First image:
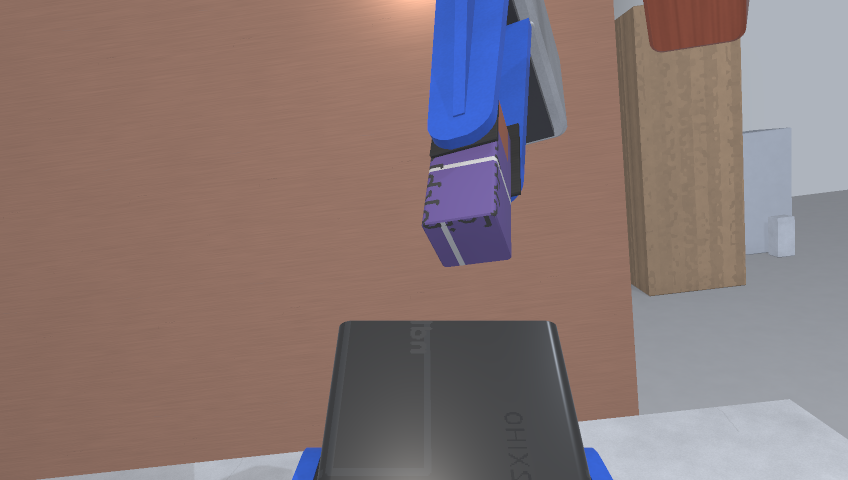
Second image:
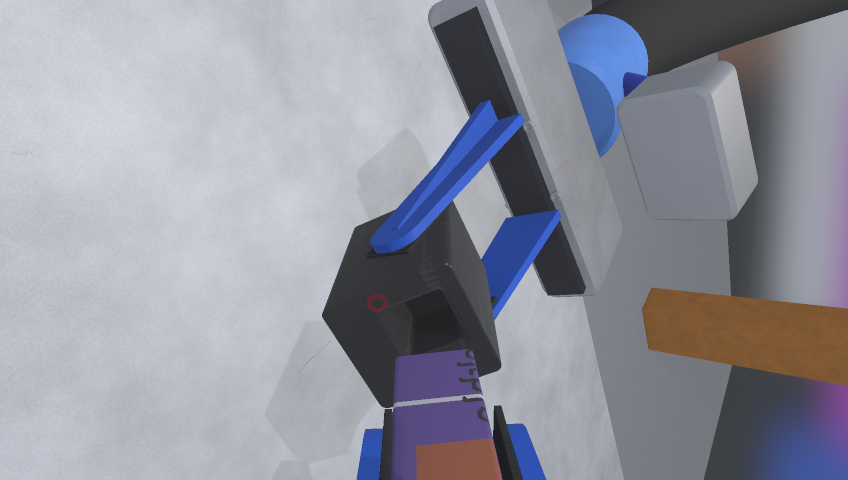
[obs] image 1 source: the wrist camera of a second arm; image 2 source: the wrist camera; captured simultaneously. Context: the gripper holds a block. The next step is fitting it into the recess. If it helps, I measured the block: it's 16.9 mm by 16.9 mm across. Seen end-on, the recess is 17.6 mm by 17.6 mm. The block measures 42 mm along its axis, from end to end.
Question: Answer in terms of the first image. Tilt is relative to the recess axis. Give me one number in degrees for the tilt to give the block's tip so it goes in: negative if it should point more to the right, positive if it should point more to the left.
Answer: -7°

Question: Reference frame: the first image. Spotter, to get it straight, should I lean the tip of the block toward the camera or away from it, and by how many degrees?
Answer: Toward the camera, 6°

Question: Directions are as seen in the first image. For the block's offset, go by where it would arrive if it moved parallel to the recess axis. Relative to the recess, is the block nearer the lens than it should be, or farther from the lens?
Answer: Nearer

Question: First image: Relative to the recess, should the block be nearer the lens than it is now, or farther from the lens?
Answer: Farther

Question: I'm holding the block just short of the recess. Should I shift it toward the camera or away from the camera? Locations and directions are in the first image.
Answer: I should shift it away from the camera.

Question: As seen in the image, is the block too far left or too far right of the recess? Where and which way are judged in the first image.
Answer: Too far right

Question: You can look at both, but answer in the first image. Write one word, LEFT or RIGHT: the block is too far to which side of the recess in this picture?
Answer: RIGHT

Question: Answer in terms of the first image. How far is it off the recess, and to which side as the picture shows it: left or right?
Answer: 3 mm to the right
